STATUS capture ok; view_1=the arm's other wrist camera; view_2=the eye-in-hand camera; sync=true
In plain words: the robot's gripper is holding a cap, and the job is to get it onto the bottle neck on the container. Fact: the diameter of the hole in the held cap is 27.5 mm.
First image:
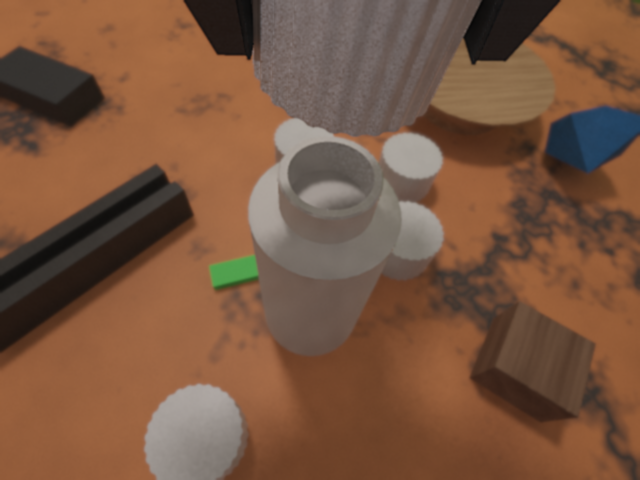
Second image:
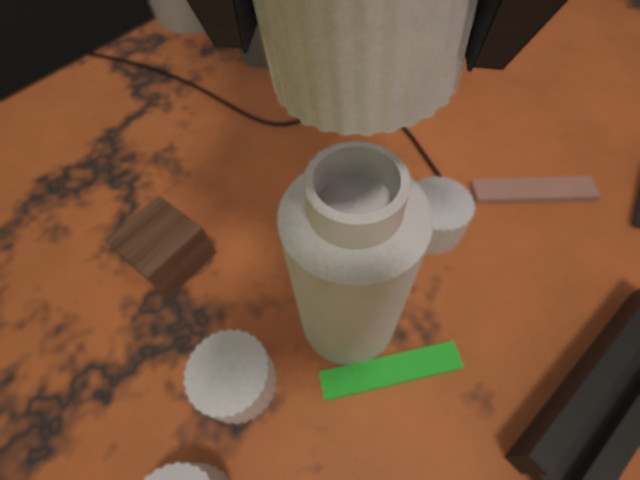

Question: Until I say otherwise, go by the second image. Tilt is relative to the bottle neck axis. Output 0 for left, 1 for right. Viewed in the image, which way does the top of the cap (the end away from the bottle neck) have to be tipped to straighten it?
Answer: 1
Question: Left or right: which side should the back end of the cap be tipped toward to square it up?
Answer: Right
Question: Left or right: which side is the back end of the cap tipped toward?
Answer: Left
